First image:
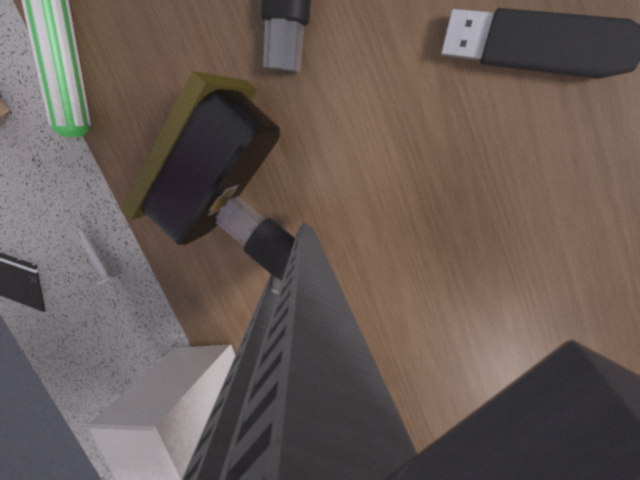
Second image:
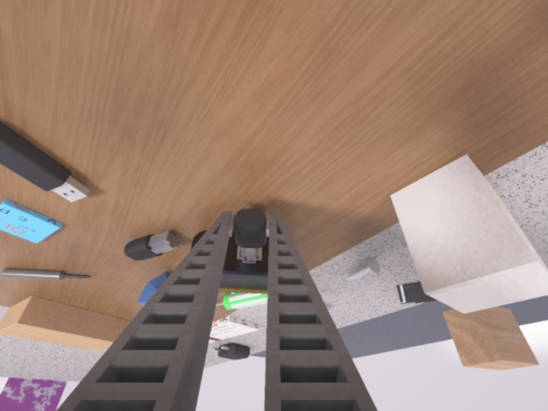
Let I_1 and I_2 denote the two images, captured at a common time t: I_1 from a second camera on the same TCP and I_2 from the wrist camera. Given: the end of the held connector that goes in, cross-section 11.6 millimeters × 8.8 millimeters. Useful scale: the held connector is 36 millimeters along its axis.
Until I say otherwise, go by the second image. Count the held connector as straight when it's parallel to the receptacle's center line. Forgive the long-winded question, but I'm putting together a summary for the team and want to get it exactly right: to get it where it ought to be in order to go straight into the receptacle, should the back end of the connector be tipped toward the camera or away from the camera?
Away

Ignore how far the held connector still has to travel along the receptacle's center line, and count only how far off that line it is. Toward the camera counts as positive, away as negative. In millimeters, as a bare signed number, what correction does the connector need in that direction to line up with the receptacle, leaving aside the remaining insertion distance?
-1.4

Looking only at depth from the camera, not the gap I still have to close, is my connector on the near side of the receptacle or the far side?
It's on the near side.

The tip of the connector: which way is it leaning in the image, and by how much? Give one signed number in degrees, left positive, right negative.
-5°

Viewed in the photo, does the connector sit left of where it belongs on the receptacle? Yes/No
No

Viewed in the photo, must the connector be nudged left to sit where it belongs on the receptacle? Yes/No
Yes

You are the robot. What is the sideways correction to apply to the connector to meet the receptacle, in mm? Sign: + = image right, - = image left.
-1.1 mm
